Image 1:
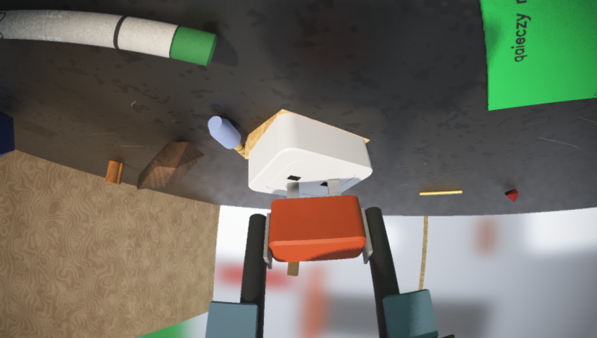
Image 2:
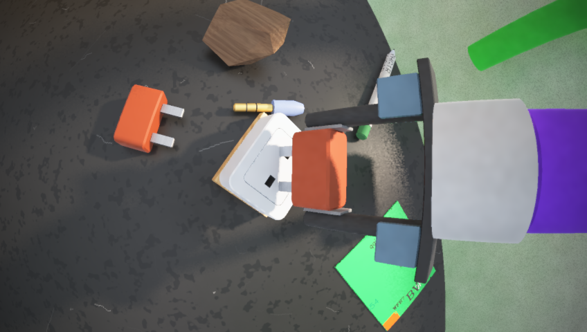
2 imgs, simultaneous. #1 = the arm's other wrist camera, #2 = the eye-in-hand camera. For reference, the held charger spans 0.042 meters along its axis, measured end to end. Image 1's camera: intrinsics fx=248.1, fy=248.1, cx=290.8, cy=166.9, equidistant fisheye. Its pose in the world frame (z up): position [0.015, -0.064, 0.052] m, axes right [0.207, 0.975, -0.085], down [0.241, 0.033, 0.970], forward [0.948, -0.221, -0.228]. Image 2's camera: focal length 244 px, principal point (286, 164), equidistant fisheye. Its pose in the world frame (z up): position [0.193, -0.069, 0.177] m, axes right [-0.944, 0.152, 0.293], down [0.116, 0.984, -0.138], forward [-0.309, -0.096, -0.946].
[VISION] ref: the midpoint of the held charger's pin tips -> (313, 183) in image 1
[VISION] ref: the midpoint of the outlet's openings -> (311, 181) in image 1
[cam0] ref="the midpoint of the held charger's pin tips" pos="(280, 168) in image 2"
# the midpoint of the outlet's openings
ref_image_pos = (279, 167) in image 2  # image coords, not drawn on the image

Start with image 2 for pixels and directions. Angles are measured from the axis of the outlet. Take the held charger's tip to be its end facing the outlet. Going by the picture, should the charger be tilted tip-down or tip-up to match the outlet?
tip-up
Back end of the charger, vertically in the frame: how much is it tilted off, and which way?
5°, up
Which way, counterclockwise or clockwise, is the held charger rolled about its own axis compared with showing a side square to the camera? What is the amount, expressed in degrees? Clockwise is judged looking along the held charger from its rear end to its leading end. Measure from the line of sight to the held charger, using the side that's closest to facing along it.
0 degrees
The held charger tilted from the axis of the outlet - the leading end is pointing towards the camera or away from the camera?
Towards
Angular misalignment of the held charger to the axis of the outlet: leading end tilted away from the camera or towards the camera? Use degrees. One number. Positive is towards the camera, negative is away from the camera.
16
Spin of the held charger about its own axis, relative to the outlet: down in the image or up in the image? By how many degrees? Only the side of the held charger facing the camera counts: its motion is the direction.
Down, 34 degrees
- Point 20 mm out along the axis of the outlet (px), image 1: (315, 215)
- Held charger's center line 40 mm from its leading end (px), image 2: (335, 169)
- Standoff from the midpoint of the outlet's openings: 1 mm
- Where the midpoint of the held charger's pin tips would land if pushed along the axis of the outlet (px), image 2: (279, 168)
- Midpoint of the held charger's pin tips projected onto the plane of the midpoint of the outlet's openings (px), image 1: (312, 181)
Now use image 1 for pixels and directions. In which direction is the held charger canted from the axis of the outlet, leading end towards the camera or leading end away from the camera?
Away
